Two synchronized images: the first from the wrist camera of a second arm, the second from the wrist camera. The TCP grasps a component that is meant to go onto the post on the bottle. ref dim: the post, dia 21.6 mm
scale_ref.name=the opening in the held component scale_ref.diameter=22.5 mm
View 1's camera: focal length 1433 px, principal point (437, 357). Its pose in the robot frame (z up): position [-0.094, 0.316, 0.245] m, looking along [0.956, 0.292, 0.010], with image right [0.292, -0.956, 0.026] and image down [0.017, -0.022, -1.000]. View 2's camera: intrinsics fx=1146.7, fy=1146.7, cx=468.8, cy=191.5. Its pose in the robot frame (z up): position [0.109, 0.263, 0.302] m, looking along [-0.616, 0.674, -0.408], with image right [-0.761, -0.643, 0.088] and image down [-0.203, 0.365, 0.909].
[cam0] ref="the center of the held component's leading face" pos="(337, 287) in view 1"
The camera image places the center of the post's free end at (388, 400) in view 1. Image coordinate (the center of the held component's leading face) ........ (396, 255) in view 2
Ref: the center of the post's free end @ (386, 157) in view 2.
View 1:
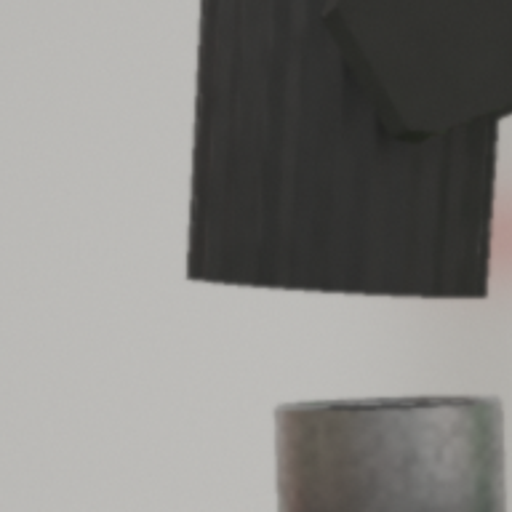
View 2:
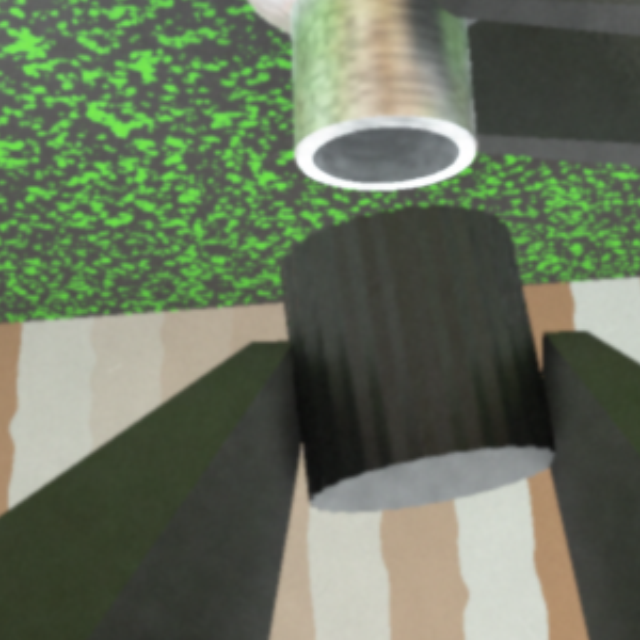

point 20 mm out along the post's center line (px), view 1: (380, 187)
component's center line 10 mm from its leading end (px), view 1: (344, 179)
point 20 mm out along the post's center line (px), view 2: (395, 321)
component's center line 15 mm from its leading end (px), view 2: (417, 376)
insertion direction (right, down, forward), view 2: [-0.08, -0.93, 0.35]
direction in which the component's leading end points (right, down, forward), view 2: [-0.19, -0.90, 0.40]
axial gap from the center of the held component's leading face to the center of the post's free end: 10.7 mm
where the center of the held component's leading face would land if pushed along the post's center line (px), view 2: (391, 172)
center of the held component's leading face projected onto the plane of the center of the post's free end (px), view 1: (341, 402)
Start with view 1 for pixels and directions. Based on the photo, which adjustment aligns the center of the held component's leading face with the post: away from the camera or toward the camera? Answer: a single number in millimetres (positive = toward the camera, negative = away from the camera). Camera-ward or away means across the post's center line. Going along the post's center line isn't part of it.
-1.9
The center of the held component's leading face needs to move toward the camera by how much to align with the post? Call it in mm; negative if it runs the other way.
-1.9
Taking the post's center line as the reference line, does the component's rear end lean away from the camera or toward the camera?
toward
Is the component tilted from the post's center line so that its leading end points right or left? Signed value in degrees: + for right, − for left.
-6
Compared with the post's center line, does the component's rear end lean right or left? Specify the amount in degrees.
right, 6°
